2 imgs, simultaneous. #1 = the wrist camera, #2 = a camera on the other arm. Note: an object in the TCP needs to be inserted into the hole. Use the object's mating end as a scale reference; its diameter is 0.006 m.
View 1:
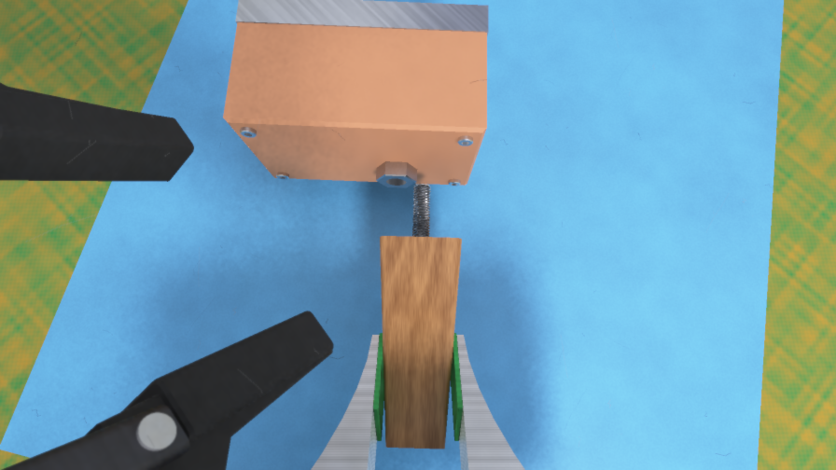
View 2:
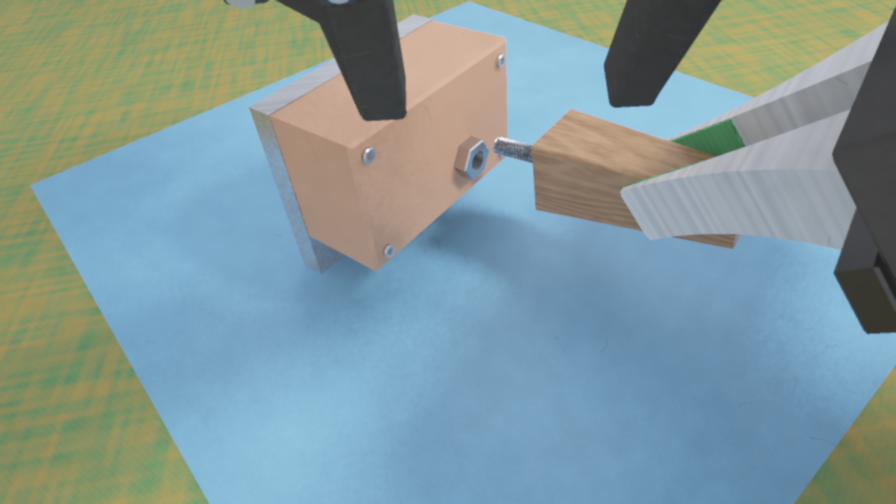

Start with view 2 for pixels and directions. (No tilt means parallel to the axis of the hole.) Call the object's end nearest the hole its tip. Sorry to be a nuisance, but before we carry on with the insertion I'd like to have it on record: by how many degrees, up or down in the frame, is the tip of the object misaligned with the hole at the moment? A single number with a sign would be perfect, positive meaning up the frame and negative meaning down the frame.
-3°

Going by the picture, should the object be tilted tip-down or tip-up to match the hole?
tip-up

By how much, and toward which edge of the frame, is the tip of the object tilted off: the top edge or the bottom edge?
3° toward the bottom edge

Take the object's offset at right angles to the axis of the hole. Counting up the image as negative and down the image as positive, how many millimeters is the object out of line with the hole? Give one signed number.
-7 mm

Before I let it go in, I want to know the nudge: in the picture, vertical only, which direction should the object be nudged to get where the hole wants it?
Down

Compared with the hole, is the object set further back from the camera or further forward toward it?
Further back

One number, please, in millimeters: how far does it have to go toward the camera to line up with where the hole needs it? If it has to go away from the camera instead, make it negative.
+6 mm

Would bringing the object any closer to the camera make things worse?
No

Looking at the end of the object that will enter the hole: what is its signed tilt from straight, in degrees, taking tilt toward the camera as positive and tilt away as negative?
-2°
